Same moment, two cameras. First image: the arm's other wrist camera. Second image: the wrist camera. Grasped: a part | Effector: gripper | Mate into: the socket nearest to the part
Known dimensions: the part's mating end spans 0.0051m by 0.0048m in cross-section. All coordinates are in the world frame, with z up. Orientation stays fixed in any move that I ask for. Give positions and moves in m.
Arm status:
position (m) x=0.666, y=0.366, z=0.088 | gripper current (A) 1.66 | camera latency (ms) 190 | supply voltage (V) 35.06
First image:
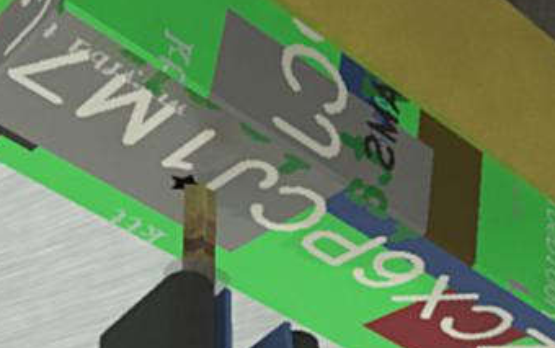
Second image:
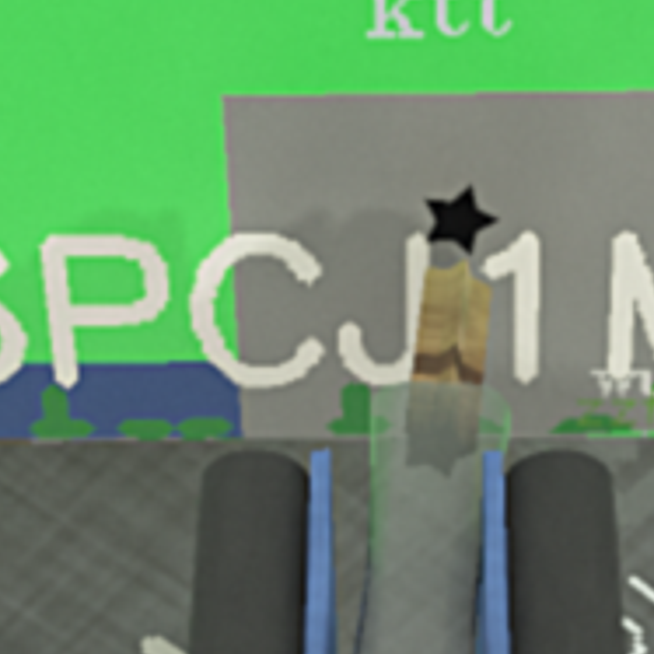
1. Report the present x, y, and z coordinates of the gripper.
x=0.666, y=0.366, z=0.088

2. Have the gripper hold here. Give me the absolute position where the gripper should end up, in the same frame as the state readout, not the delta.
x=0.666, y=0.366, z=0.088

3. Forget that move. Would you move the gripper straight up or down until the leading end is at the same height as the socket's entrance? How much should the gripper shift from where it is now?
x=0.000, y=0.000, z=-0.003
